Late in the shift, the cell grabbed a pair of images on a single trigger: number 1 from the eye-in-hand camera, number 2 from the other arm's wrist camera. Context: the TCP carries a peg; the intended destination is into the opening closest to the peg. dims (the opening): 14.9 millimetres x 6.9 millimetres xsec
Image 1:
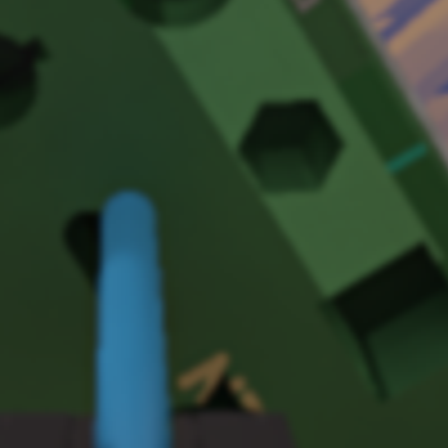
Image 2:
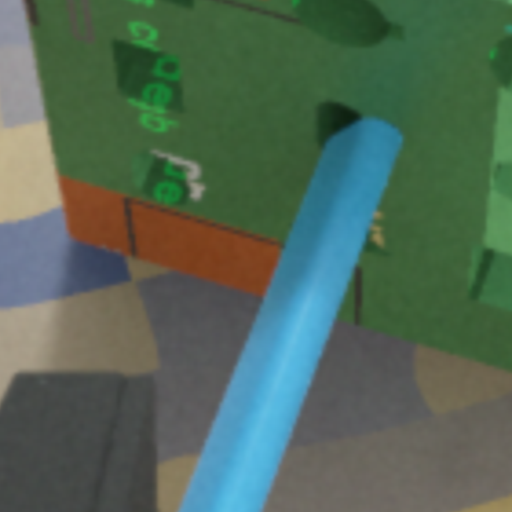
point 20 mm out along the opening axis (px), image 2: x=291, y=253
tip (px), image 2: x=364, y=139
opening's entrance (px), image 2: x=340, y=131
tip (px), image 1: x=129, y=245
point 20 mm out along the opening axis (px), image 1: x=104, y=308
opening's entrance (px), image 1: x=105, y=260
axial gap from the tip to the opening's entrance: 0.2 mm
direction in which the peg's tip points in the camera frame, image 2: [0.31, -0.77, 0.56]
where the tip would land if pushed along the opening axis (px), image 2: x=365, y=138
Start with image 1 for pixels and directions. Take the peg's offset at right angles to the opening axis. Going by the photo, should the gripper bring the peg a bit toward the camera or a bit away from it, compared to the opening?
A bit away from the camera, 2.0 mm.
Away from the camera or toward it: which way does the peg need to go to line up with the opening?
away
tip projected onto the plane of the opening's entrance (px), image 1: x=129, y=245
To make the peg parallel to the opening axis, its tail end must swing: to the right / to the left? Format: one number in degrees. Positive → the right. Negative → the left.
0.0
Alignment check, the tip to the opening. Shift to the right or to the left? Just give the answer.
left
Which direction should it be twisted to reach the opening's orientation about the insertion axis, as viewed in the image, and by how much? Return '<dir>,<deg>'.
counterclockwise,32.3
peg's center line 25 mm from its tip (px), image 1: x=130, y=305
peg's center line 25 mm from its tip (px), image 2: x=304, y=294
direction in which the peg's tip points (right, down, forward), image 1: [-0.01, -0.20, 0.98]
